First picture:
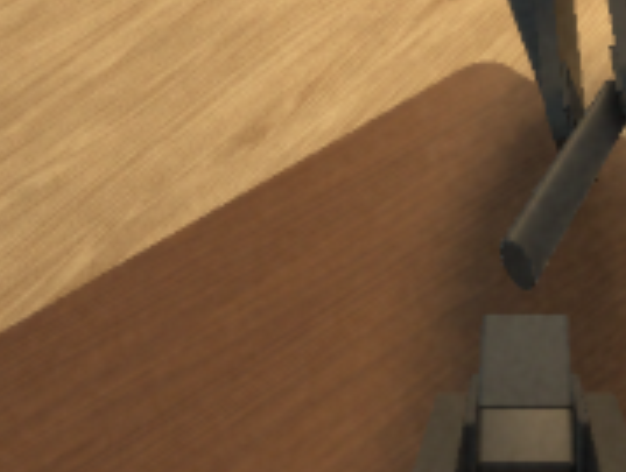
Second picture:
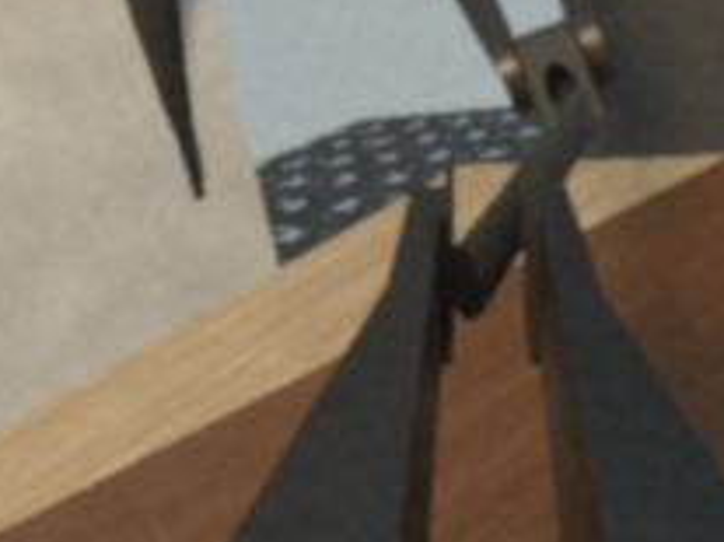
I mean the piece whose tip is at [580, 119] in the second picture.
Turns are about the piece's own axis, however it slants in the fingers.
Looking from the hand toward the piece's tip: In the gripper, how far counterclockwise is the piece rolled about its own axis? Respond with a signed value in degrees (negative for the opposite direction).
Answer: 1
